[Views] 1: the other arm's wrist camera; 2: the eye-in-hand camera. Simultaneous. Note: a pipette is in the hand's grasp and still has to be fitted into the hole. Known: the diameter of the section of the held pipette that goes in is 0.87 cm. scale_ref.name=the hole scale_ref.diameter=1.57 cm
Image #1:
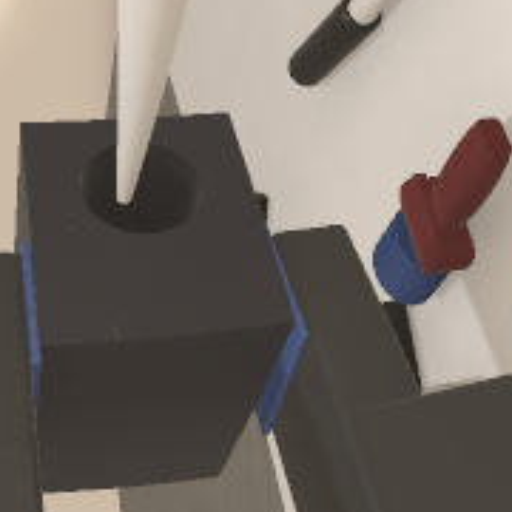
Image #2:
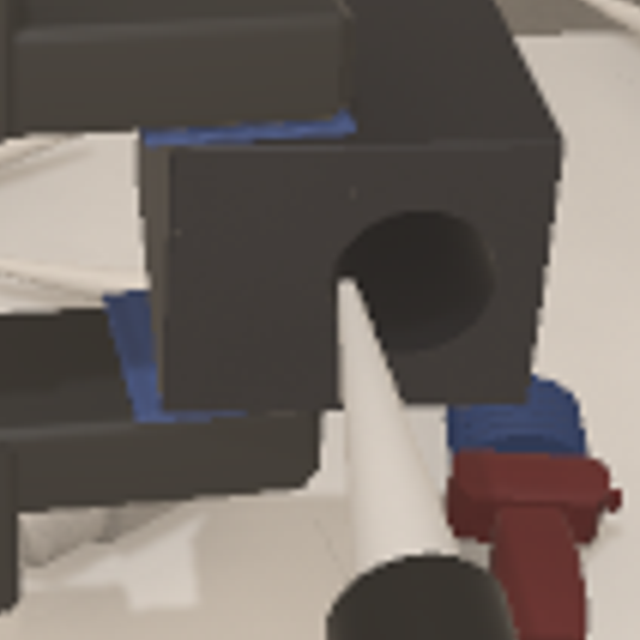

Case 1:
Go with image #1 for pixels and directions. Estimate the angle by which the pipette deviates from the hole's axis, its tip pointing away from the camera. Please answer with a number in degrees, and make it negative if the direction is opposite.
2

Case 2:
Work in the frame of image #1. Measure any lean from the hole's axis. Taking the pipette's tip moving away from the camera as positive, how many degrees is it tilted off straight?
2°

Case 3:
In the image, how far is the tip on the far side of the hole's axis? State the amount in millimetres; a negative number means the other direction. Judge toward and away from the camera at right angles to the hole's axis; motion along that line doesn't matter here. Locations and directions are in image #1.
-8.4

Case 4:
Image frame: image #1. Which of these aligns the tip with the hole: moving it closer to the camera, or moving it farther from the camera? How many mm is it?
farther, 8.4 mm
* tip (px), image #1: (124, 197)
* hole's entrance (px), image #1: (141, 185)
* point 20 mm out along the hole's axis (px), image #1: (161, 70)
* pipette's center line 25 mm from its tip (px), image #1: (147, 37)
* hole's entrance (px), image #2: (413, 283)
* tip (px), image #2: (346, 289)
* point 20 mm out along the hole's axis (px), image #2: (454, 413)
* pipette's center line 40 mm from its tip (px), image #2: (410, 592)
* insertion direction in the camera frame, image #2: [-0.05, -0.36, 0.93]
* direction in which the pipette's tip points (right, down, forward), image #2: [-0.02, -0.35, 0.94]
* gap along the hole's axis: 6.9 mm
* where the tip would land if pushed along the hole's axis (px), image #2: (335, 247)
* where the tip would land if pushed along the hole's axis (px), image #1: (117, 233)

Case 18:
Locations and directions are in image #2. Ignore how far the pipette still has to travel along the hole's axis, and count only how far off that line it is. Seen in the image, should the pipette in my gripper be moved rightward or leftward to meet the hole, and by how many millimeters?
Rightward, 5.9 mm
